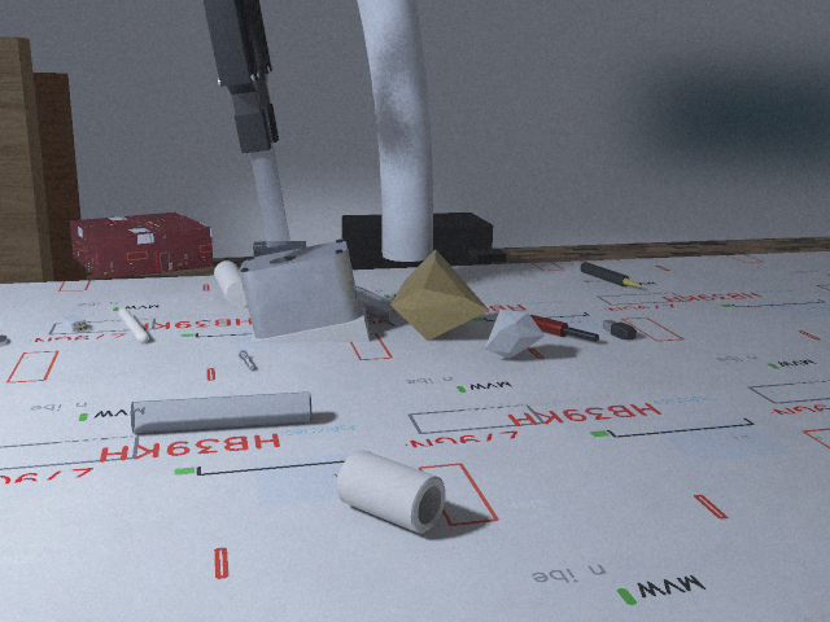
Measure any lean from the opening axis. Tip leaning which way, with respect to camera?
Toward the camera.

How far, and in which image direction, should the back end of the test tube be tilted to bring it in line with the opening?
3° to the left

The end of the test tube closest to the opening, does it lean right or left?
It leans left.

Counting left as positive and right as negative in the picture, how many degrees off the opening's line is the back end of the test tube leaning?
-3°
